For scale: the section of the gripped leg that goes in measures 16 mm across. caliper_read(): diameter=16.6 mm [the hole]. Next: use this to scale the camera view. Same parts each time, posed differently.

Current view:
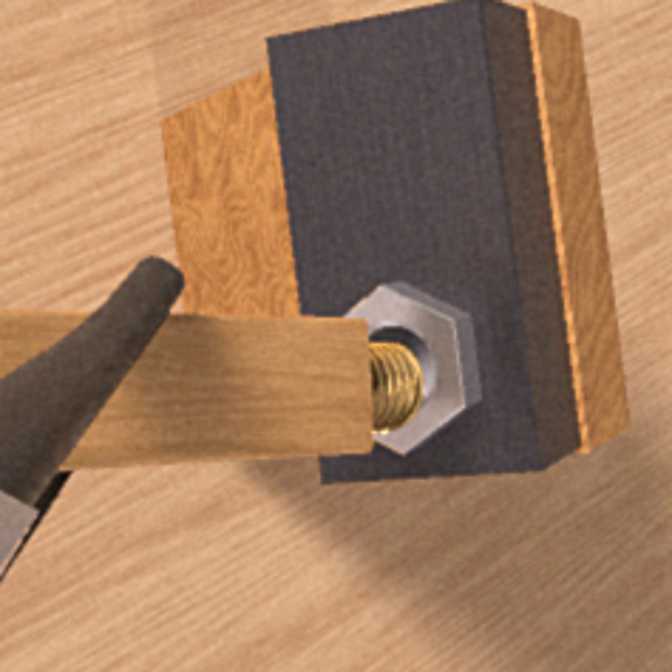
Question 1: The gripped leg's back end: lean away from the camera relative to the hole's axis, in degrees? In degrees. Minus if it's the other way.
+8.5
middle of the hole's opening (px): (391, 369)
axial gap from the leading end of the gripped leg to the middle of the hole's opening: 13 mm

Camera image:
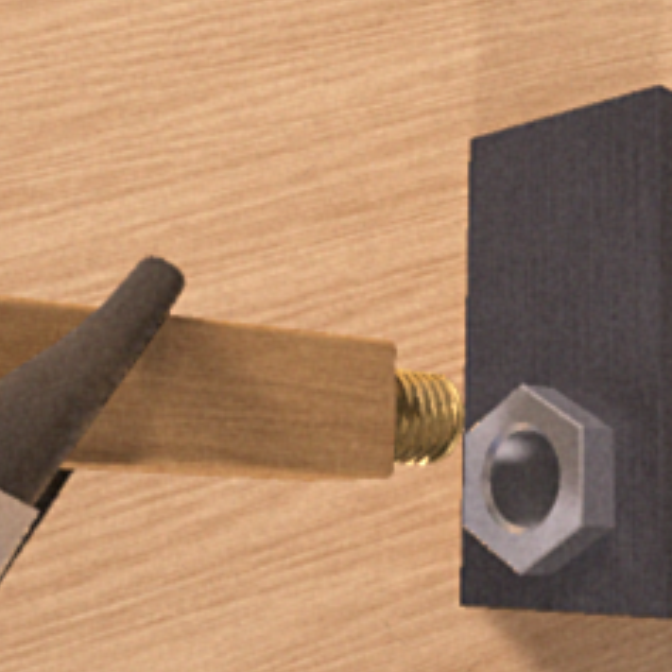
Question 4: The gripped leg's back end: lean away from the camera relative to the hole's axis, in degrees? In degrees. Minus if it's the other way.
-2.5
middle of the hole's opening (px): (519, 477)
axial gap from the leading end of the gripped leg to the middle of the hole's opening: 12 mm

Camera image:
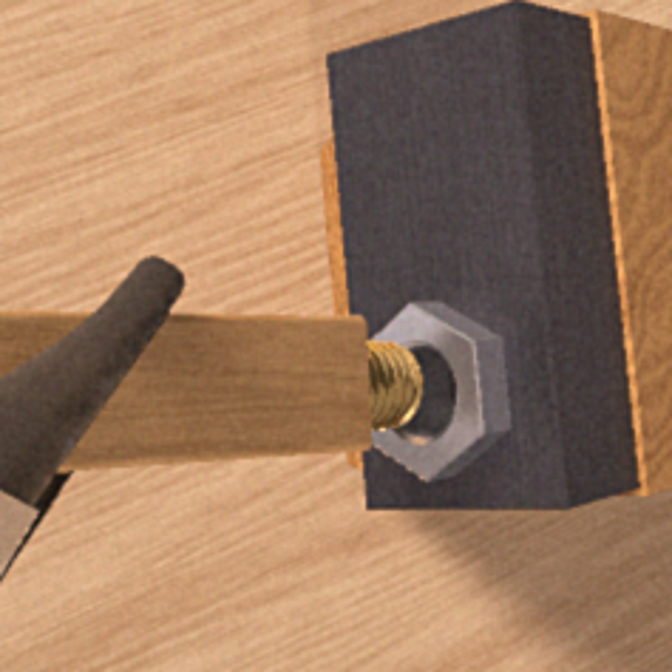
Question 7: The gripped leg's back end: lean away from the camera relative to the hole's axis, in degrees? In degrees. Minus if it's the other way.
-5.3
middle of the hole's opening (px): (417, 392)
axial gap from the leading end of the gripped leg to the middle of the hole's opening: 5 mm
